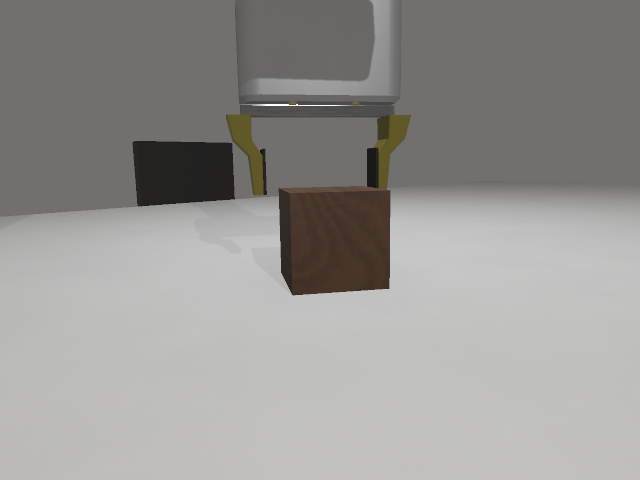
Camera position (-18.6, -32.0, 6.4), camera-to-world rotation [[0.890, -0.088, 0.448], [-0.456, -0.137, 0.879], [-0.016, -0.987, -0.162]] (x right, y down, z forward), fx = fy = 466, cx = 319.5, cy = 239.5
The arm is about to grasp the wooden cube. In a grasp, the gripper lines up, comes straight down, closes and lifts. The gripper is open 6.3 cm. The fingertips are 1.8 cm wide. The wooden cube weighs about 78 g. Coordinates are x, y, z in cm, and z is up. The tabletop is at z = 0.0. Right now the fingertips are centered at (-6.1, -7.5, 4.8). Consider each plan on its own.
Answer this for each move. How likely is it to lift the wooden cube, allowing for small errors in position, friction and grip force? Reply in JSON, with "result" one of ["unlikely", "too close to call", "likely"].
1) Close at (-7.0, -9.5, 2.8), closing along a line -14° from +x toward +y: {"result": "too close to call"}
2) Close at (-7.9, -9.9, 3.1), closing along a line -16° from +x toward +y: {"result": "unlikely"}
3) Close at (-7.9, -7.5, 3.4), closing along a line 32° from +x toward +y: {"result": "unlikely"}
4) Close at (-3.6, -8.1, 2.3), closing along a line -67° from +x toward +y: {"result": "unlikely"}
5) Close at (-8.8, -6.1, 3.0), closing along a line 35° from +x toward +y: {"result": "unlikely"}
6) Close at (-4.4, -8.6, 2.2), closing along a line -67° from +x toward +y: {"result": "unlikely"}
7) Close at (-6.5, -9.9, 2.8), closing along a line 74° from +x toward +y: {"result": "likely"}
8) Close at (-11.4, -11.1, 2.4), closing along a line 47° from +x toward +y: {"result": "unlikely"}
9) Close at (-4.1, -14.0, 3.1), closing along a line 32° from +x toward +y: {"result": "unlikely"}
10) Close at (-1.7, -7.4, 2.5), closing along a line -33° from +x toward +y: {"result": "unlikely"}
